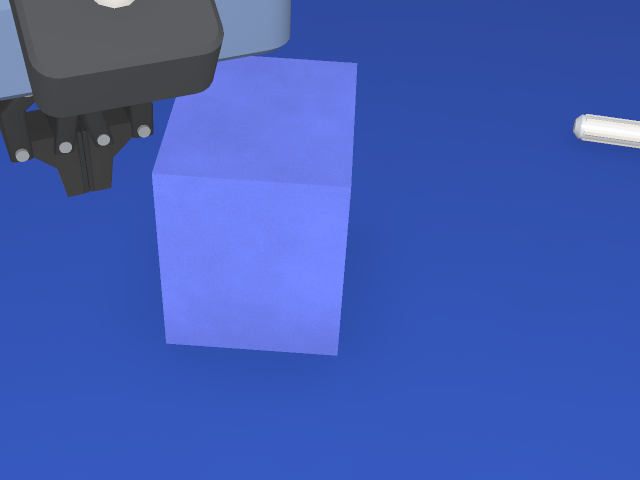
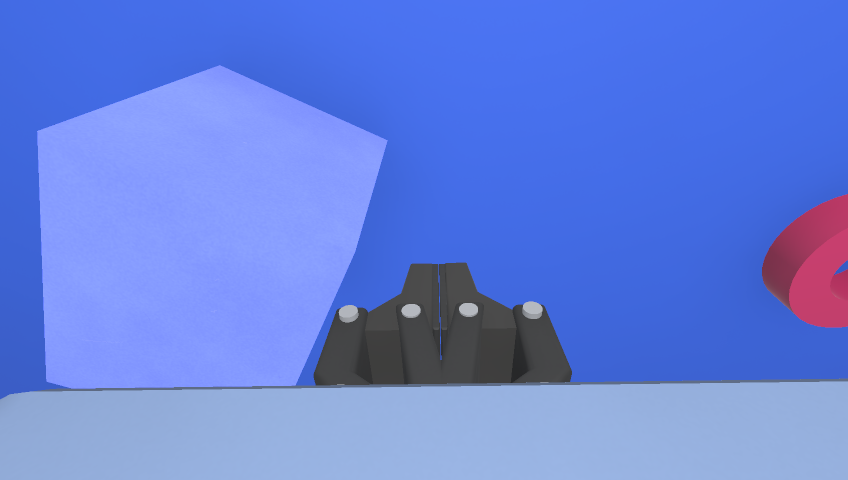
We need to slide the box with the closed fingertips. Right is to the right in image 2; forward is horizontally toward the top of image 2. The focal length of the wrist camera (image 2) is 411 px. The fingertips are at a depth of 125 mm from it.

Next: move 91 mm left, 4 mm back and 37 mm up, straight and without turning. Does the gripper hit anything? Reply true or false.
true
